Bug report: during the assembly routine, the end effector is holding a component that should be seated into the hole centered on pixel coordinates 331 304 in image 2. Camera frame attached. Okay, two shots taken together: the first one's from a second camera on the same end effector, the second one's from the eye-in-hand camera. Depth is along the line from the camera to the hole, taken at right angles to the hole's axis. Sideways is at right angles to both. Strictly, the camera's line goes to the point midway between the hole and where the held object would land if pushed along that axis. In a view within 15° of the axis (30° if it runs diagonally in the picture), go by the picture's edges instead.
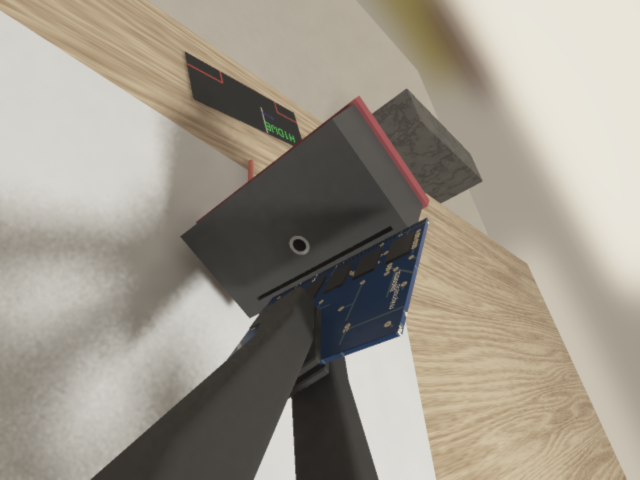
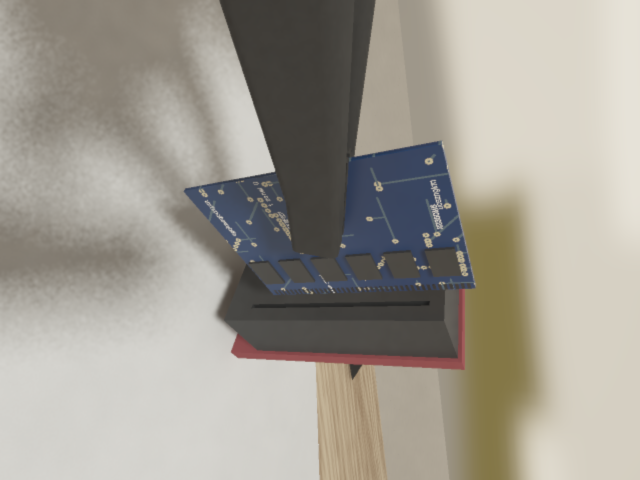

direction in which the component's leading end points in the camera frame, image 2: [0.39, 0.63, 0.68]
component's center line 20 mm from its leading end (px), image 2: [346, 261]
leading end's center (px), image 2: [363, 290]
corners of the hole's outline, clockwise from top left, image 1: [257, 296], [387, 227], [390, 231], [260, 299]
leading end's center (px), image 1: [340, 263]
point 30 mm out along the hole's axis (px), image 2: [303, 265]

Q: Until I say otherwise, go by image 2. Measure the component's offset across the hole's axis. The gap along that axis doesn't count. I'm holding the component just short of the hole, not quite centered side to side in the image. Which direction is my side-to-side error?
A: Rightward.

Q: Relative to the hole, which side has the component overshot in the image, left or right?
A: Right

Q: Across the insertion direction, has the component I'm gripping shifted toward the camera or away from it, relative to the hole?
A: It has shifted toward the camera.

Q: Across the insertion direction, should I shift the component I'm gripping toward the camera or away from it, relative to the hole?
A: I should shift it away from the camera.

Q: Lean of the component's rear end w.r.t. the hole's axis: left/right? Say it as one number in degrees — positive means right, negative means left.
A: 0

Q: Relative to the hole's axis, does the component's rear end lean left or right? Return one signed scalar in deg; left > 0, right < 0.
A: 0
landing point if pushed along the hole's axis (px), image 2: [371, 304]
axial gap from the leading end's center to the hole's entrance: 10.7 mm

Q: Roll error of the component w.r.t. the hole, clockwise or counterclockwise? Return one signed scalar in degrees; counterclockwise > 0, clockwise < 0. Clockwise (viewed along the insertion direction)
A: 0
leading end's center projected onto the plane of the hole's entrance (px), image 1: [347, 251]
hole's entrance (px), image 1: [316, 267]
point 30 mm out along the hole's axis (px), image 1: [292, 305]
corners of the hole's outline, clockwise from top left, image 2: [255, 304], [426, 300], [425, 305], [253, 308]
